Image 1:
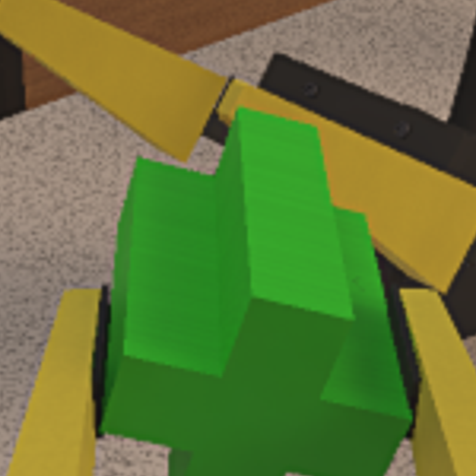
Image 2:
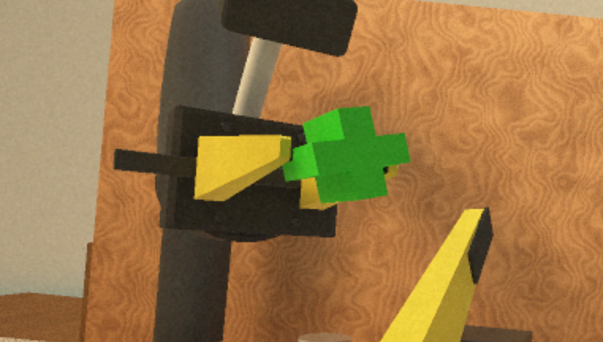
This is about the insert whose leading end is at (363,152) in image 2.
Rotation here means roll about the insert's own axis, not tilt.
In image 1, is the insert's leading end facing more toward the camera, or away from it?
Away

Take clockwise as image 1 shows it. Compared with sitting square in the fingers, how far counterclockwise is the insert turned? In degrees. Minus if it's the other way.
-16

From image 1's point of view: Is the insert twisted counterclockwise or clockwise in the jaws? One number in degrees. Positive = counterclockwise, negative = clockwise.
-16

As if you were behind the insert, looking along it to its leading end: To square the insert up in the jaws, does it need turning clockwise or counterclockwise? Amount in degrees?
Counterclockwise, 16°
